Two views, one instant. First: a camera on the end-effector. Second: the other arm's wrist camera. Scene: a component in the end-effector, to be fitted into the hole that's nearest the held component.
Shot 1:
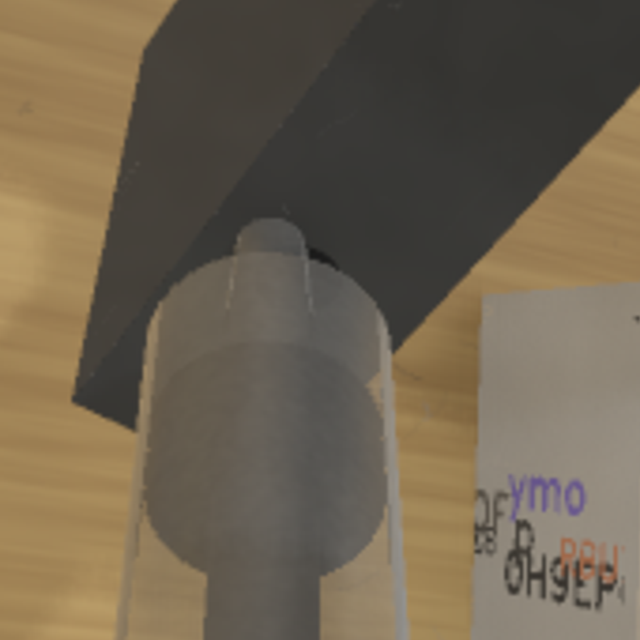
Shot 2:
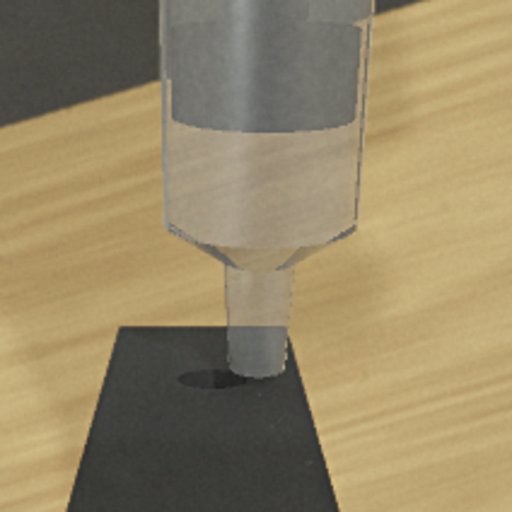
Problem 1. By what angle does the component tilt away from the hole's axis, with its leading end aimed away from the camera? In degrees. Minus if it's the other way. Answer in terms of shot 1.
5
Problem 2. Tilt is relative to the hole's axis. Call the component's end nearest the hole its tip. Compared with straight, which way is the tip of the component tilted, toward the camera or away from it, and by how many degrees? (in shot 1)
Away from the camera, 5°
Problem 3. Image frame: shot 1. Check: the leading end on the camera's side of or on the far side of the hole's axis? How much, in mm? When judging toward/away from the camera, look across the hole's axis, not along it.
4 mm to the camera's side
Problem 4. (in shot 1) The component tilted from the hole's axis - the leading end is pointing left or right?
left
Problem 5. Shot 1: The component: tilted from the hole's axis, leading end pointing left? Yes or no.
yes
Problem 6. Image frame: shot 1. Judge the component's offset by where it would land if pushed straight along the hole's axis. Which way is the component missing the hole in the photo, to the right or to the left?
It's missing it to the left.
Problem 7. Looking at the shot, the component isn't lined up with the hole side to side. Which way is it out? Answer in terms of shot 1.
Left
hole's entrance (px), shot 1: (298,280)
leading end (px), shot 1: (270,246)
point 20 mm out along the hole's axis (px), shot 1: (282,483)
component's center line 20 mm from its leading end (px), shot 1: (266,435)
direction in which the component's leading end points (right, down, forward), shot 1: [0.00, -0.65, 0.76]
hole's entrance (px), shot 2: (212,378)
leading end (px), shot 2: (256,367)
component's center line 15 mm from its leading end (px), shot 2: (261,182)
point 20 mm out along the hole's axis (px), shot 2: (213,132)
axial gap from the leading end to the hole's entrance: 2 mm
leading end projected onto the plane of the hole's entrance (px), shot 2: (256,387)
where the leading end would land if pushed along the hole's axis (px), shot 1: (272,231)
